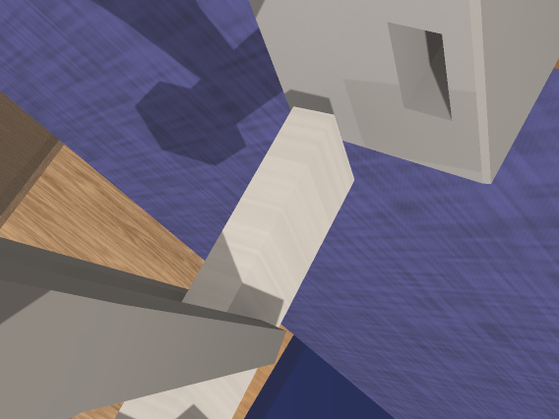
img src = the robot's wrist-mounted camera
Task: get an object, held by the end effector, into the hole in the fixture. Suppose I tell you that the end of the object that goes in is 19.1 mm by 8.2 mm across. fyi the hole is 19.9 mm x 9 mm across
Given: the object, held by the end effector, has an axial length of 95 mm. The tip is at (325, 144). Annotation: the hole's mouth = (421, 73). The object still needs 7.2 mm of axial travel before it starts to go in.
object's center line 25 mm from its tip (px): (265, 254)
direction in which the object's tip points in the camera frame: [0.44, -0.83, 0.35]
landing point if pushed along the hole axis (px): (343, 115)

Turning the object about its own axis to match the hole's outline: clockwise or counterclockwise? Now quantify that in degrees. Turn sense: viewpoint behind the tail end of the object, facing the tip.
1° clockwise

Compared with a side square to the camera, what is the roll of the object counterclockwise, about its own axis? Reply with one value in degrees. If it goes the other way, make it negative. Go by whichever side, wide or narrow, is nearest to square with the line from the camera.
+29

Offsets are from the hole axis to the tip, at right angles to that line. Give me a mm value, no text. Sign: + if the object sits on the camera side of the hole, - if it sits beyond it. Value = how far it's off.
-24

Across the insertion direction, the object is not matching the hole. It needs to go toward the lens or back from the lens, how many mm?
Toward the lens, 24 mm.

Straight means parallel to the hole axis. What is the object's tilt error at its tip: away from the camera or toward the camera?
The tip is off by 3° away from the camera.

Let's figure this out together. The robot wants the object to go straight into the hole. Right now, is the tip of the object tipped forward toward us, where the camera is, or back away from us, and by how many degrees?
Back away from us, 3 degrees.
